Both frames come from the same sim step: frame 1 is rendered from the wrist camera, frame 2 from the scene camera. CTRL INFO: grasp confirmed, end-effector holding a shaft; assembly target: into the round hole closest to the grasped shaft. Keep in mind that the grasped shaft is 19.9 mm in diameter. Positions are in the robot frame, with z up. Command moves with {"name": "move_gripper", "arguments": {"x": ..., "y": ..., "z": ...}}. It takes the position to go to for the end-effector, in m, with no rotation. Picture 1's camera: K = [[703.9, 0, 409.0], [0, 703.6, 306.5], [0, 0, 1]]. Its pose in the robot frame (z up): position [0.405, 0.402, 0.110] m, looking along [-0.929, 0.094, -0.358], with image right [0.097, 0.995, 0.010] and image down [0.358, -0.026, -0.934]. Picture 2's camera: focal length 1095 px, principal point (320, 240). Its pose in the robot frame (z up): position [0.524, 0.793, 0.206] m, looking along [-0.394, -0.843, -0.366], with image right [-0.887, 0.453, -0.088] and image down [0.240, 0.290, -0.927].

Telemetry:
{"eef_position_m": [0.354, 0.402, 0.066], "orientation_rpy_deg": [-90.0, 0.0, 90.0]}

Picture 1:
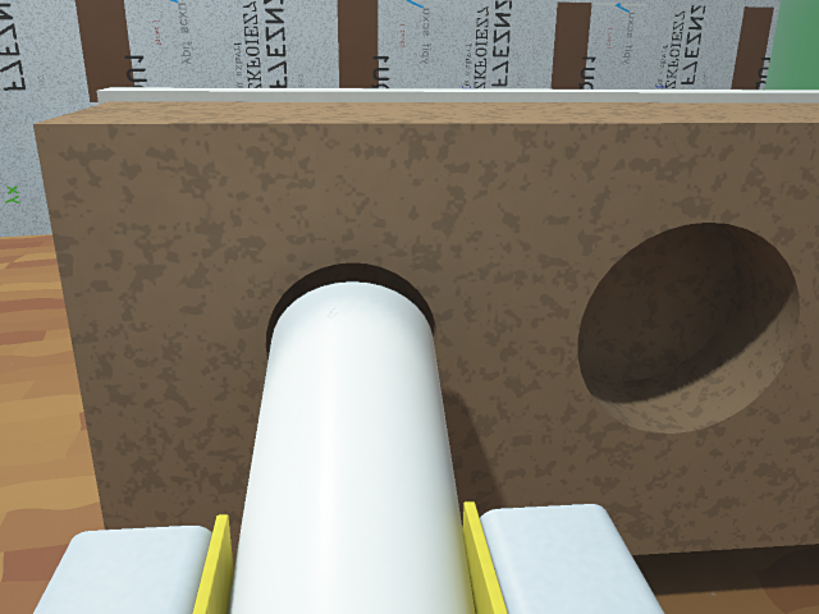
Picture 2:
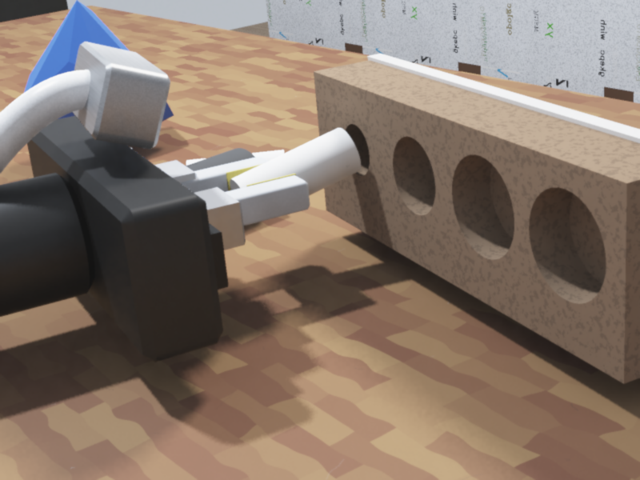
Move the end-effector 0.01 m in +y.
{"name": "move_gripper", "arguments": {"x": 0.354, "y": 0.412, "z": 0.066}}
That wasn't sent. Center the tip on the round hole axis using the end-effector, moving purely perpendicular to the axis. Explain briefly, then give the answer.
Now at [0.354, 0.402, 0.066]
Move by [0.000, 0.000, -0.001]
x: 0.354 + 0.000 = 0.354
y: 0.402 + 0.000 = 0.402
z: 0.066 - 0.001 = 0.065
So: {"name": "move_gripper", "arguments": {"x": 0.354, "y": 0.402, "z": 0.065}}
